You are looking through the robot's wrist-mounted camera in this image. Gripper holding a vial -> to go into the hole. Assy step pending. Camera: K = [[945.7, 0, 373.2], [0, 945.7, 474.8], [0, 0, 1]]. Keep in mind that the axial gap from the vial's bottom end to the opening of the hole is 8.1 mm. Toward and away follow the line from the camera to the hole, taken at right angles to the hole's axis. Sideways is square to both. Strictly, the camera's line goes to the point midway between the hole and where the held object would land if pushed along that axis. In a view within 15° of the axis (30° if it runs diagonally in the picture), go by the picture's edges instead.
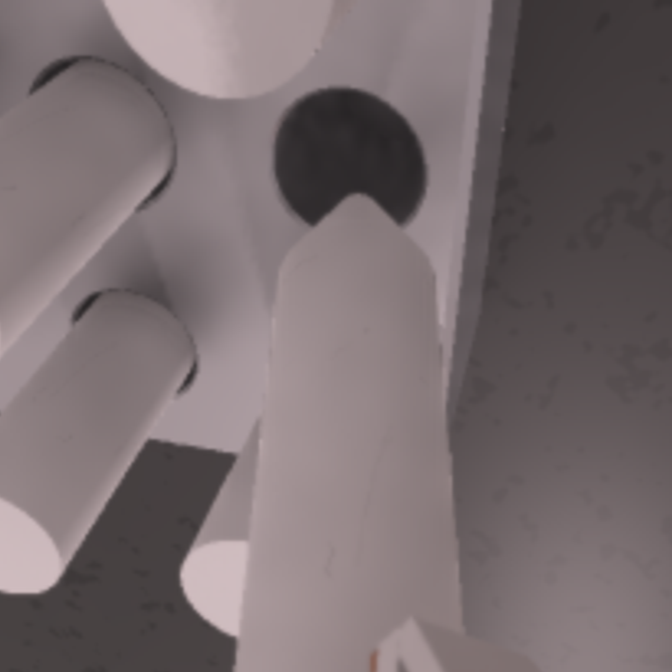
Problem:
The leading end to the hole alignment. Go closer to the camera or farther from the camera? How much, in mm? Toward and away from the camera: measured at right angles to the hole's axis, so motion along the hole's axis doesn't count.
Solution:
0 mm
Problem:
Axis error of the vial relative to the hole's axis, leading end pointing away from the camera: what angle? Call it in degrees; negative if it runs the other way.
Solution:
0
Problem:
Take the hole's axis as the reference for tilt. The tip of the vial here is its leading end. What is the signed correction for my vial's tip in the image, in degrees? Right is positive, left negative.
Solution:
14°
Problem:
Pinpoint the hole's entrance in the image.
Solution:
x=346, y=171
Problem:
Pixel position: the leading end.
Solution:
x=358, y=210
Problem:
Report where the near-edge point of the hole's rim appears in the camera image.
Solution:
x=382, y=104
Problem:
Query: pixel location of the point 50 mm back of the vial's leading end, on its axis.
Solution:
x=354, y=451
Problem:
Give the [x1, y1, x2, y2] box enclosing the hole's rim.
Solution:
[272, 91, 423, 242]
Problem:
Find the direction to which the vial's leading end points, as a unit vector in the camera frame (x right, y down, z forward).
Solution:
[0.00, -0.75, 0.67]
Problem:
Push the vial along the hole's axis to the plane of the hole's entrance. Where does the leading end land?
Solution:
x=369, y=187
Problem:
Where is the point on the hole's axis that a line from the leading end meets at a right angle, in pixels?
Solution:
x=333, y=193
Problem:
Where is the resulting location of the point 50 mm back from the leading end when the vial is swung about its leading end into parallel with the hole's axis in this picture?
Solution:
x=257, y=405
